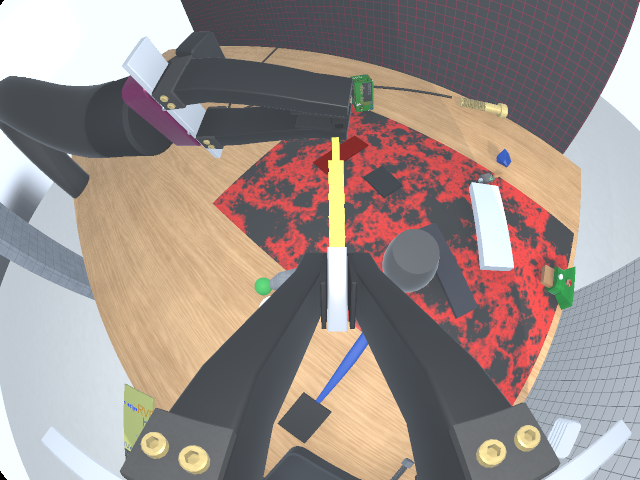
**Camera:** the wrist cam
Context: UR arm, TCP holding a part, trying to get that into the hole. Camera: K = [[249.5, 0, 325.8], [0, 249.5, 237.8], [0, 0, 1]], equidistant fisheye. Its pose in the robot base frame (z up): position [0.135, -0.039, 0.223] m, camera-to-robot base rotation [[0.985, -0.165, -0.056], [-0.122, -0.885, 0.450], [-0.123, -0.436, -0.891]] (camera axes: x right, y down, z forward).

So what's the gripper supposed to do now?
Swing the part's tail end 4° right and 2° towards the camera, pivoting on its tip. Move the part 3 mm right and 2 mm away from the camera. Then guide it straight in.

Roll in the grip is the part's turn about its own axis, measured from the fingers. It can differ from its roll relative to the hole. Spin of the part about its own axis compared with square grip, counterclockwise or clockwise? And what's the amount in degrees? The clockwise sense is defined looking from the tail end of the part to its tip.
Can't tell exactly from this view: probably between 54° clockwise and 8° counterclockwise. A closer look or another angle would help.

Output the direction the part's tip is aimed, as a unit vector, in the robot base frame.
[0.15, 0.92, 0.35]

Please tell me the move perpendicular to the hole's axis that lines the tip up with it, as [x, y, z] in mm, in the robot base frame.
[2.9, 0.4, -1.8]

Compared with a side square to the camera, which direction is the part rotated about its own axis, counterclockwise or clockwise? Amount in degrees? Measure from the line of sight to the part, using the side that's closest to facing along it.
Unclear from this view: probably between 29° clockwise and 33° counterclockwise. I'd look again from closer, or from another side.

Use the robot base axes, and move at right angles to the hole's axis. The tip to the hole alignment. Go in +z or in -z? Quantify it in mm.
2 mm -z

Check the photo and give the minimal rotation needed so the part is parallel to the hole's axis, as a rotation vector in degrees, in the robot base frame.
[-3, -1, 4]
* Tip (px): (335, 138)
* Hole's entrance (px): (339, 126)
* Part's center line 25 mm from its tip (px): (336, 182)
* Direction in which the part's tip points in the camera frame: [-0.01, -1.00, 0.09]
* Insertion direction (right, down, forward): [-0.08, -0.99, 0.14]
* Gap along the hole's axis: 9 mm
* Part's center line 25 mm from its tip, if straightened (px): (339, 181)
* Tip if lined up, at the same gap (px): (340, 140)
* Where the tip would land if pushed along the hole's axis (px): (333, 125)
